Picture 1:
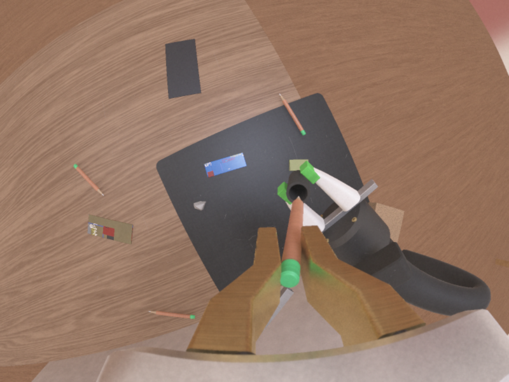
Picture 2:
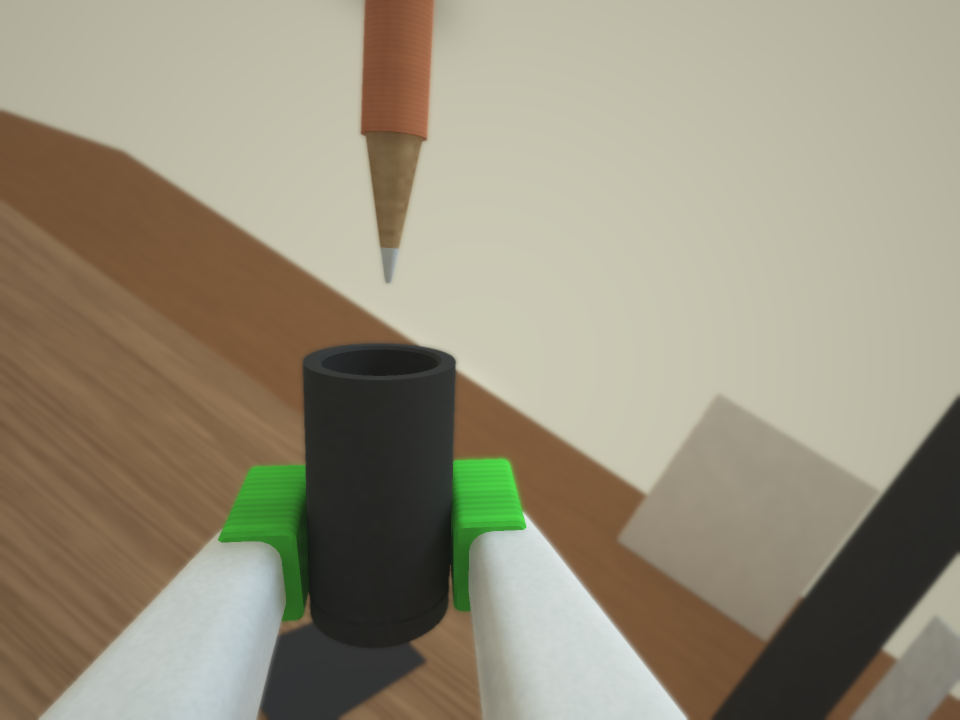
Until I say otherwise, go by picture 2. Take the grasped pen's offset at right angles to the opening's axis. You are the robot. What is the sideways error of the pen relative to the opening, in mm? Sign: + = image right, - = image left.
+1.0 mm
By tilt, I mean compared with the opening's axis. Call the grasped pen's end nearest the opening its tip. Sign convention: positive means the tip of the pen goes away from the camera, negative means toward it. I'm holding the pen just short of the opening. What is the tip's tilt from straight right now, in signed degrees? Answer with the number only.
-3
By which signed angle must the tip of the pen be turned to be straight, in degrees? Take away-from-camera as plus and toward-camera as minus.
+3°
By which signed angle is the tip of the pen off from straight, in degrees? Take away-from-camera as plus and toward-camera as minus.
-3°
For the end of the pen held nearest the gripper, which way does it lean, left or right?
right
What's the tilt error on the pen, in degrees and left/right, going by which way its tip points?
2° left
